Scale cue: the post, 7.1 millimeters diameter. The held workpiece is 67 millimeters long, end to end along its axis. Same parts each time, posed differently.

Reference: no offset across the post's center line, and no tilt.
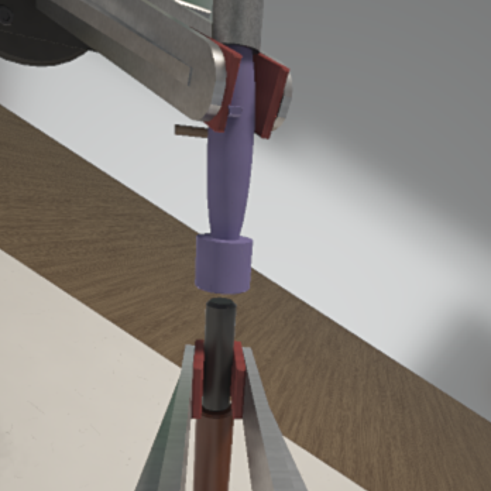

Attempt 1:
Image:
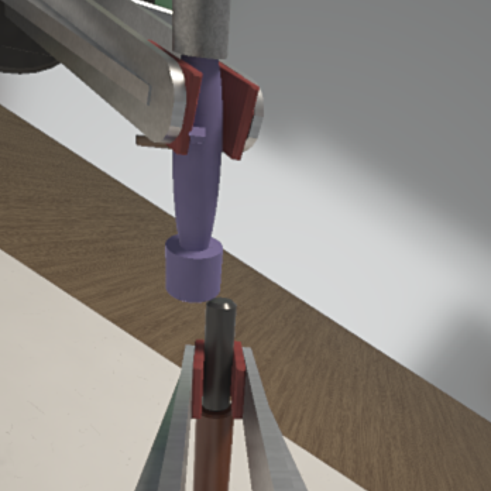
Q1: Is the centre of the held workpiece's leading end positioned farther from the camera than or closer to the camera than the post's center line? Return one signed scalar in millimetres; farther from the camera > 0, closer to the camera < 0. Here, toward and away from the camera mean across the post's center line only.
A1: 2.3
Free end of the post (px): x=221, y=300
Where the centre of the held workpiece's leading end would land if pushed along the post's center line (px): x=192, y=296
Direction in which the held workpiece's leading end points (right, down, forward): [-0.13, 0.78, 0.62]

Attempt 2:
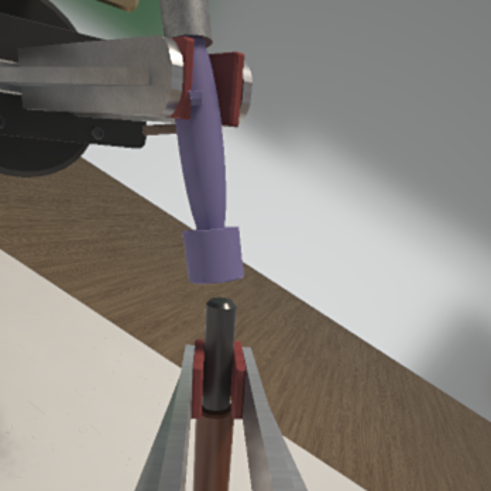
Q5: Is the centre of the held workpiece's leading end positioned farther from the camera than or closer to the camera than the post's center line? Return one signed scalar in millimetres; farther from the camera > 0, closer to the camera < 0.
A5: 0.0
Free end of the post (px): x=221, y=300
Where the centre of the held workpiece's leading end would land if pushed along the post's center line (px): x=215, y=300
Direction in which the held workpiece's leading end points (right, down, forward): [0.08, 0.95, 0.31]
